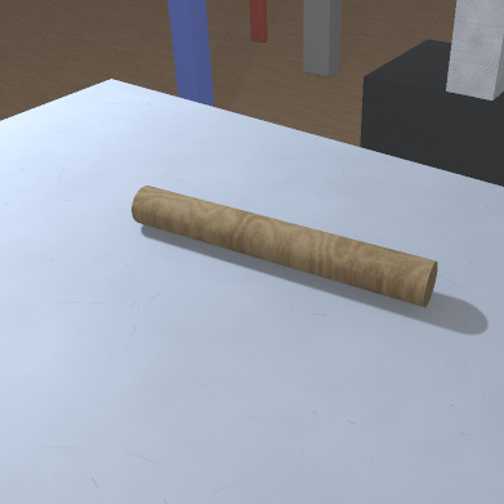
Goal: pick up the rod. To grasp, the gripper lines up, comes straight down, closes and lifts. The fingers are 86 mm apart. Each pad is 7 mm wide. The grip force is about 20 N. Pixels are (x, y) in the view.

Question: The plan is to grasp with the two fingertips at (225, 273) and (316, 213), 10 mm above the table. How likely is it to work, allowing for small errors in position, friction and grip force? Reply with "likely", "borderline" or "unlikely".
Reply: likely
